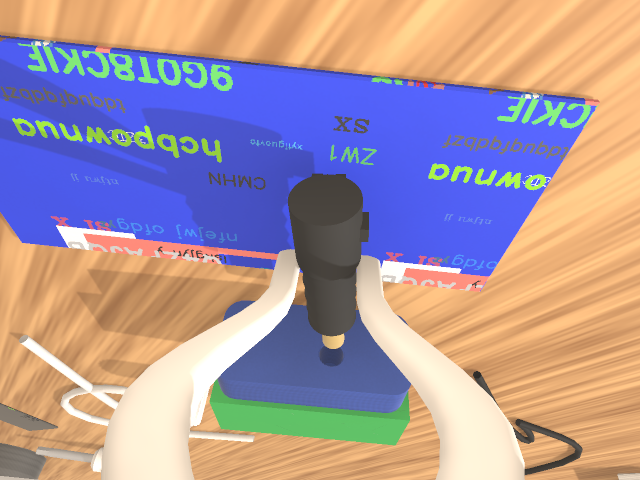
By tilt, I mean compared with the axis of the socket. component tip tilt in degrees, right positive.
5.0
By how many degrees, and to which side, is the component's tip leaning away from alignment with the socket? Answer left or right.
5.0 degrees, right
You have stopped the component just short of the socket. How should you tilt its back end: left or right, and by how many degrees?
Right, 5.0°
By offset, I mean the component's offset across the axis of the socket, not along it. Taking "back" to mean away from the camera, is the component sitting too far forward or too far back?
too far back
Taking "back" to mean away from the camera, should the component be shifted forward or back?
forward
